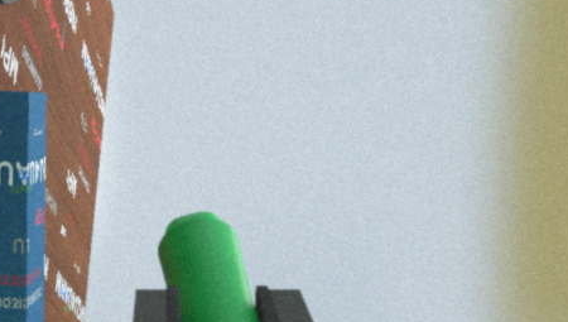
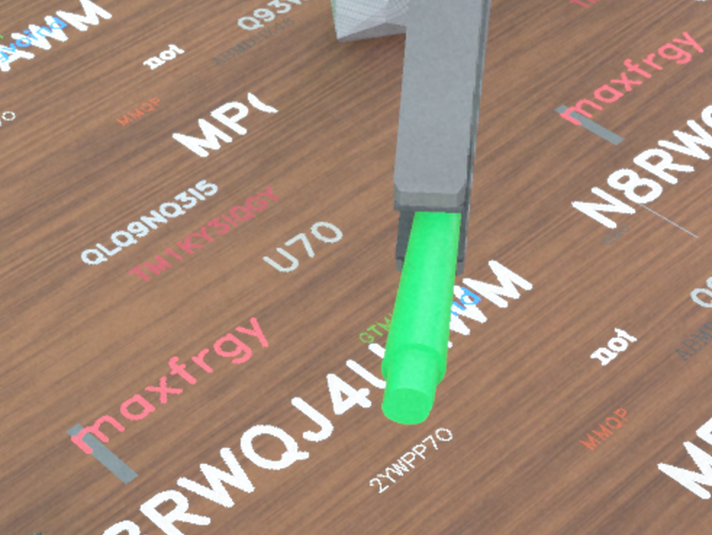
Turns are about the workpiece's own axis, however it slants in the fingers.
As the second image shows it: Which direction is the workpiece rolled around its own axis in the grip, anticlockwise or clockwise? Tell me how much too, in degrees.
clockwise, 14°
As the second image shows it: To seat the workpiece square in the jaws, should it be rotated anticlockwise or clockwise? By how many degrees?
anticlockwise, 14°
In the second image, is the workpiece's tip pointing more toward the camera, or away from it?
toward
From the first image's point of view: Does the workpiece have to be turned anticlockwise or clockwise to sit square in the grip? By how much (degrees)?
clockwise, 14°
